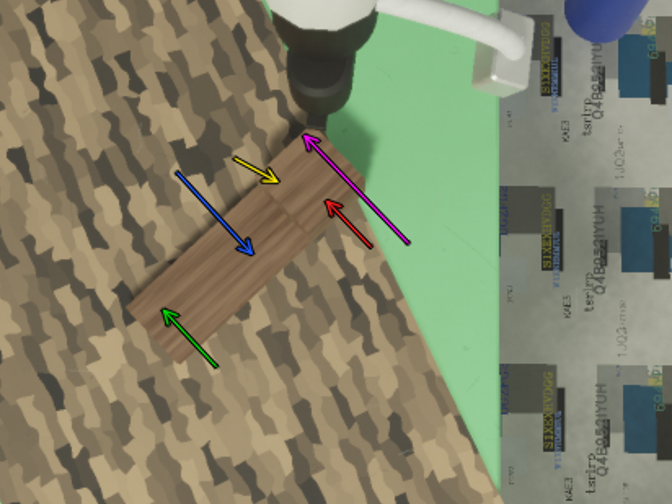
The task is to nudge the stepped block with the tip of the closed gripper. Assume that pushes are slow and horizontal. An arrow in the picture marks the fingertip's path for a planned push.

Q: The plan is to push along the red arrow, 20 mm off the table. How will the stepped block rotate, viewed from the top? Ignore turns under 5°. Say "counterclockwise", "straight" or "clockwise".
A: counterclockwise
